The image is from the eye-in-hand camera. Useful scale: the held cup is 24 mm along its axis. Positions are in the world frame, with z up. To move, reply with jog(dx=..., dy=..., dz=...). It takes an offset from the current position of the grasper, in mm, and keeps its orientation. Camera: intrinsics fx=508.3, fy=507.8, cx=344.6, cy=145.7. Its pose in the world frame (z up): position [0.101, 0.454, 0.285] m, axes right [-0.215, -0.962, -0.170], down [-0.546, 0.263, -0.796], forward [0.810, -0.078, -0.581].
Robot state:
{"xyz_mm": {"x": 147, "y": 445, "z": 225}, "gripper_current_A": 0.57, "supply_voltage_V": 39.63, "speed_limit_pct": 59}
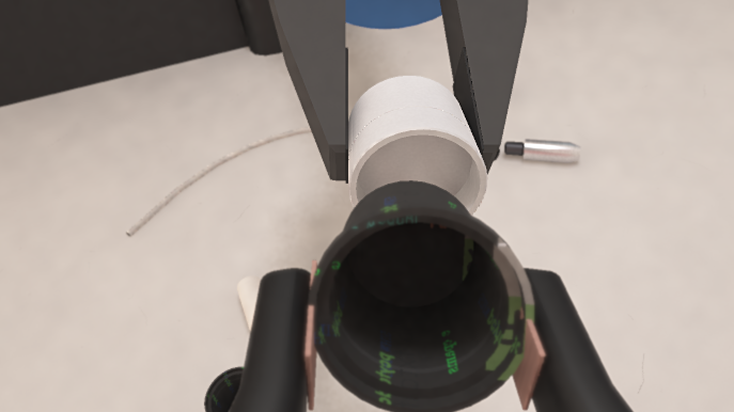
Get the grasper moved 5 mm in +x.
jog(dx=5, dy=0, dz=0)
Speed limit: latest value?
59%
